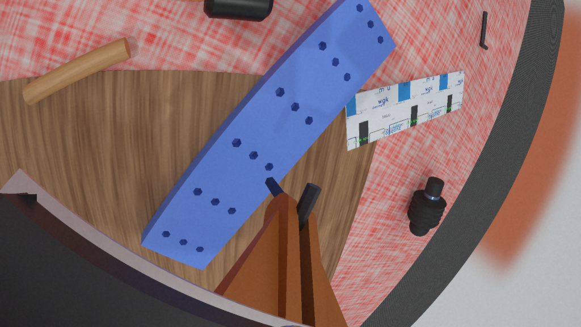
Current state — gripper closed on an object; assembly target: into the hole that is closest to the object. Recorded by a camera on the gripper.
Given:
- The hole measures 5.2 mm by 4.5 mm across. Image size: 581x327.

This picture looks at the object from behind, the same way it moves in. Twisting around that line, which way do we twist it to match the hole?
Clockwise.
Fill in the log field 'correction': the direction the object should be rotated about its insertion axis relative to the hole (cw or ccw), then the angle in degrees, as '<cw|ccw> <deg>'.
cw 18
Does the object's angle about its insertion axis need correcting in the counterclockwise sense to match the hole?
No.
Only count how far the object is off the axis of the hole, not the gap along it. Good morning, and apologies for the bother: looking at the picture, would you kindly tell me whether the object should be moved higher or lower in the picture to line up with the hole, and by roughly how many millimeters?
Higher, by 2.8 mm
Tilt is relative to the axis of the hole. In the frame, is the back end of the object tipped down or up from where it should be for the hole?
up
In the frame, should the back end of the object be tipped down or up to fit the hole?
down
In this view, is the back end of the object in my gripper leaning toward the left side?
Yes
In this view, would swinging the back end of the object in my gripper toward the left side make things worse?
Yes
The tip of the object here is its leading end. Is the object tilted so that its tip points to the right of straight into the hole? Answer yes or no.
yes
